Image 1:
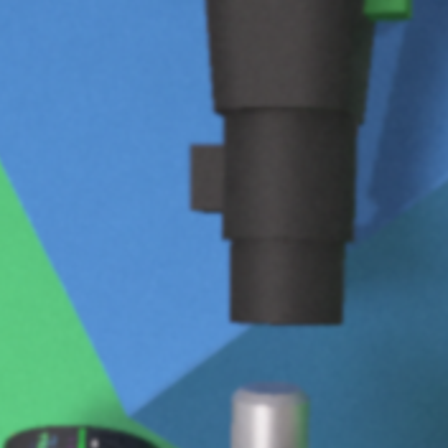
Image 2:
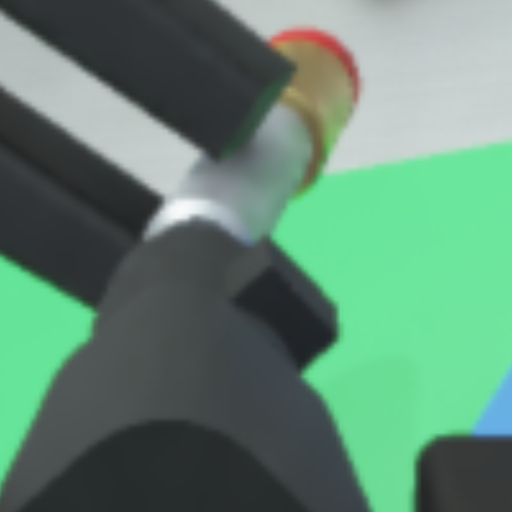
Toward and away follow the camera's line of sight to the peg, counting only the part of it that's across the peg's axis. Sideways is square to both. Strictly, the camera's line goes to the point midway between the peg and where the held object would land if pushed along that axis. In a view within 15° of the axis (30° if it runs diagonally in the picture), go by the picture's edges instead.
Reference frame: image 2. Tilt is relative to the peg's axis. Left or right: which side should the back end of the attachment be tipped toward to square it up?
Left
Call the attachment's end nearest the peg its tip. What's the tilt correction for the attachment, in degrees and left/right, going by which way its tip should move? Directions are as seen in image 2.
9° right
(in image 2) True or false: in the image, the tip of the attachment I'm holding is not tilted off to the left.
False
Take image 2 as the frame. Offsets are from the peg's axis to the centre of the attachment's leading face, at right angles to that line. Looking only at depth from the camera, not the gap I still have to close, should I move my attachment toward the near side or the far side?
Toward the near side.
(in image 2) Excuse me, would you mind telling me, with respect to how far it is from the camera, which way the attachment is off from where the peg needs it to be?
Too far from the camera
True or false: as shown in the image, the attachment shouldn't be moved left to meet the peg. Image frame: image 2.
False
